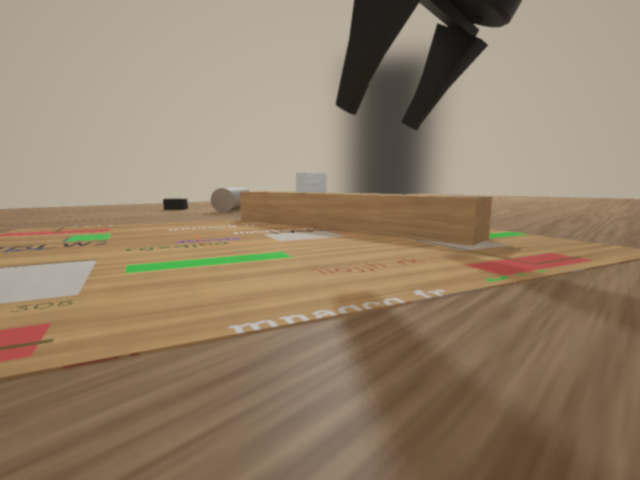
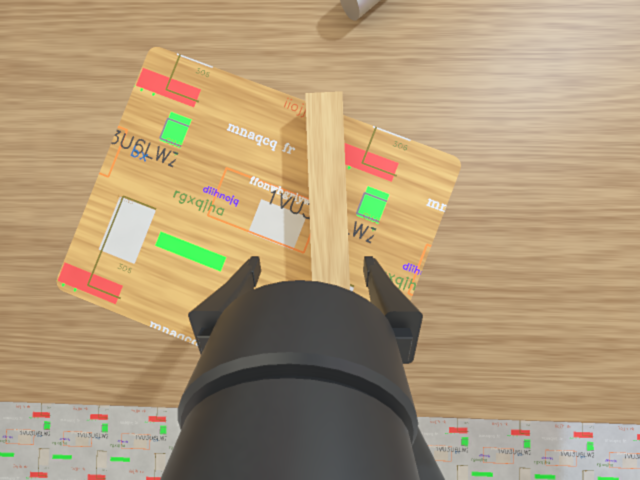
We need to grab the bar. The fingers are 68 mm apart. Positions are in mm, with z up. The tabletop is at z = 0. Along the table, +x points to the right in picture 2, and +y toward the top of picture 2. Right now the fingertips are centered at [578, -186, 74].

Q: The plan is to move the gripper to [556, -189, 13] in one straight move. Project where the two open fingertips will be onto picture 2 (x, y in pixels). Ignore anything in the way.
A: [252, 263] and [329, 263]

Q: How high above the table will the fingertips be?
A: 13 mm

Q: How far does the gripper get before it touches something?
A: About 49 mm

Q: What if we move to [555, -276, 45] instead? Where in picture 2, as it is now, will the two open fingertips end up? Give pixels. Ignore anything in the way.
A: [238, 379] and [327, 380]

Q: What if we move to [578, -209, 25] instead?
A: [274, 287] and [355, 287]

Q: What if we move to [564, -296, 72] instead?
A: [239, 430] and [342, 431]

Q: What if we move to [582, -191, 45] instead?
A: [274, 268] and [363, 268]

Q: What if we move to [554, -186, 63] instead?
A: [230, 262] and [327, 262]

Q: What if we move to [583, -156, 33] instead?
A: [278, 223] and [362, 222]

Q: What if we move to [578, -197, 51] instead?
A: [268, 277] and [359, 277]

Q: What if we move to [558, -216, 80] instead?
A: [227, 311] and [333, 312]
